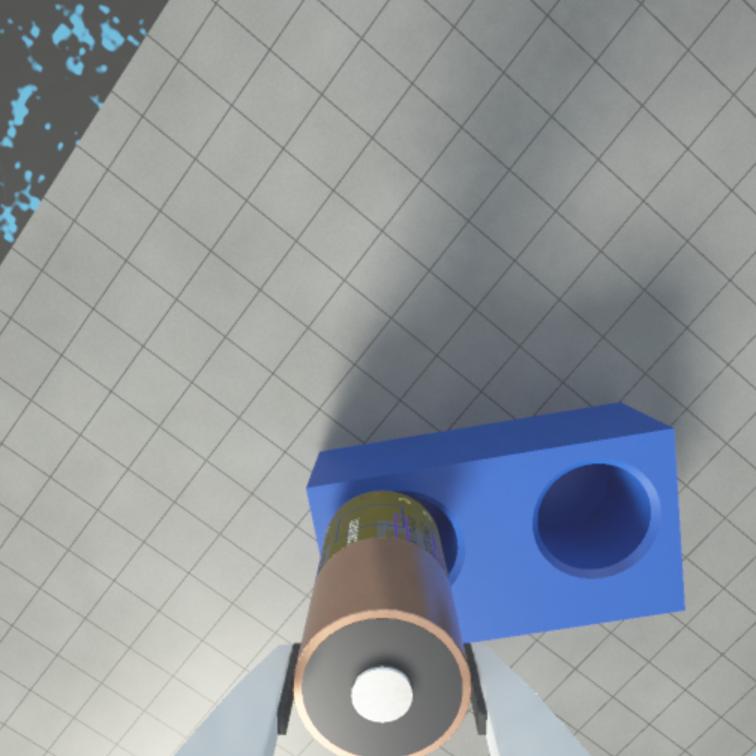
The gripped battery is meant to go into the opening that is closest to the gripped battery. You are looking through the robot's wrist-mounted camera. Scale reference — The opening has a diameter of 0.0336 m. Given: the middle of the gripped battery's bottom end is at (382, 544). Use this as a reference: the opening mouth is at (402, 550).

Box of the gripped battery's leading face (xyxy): [324, 490, 439, 596]
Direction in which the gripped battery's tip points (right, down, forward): [0.00, -0.22, 0.98]
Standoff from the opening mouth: 4.9 mm
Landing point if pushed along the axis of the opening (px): (382, 537)
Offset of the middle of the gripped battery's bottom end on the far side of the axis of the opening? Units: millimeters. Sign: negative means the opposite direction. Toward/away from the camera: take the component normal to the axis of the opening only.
-4.6
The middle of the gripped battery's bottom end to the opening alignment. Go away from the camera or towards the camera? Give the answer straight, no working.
Away
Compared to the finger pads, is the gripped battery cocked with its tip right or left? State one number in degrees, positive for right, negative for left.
0
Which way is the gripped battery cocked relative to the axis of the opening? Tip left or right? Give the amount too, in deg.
0°
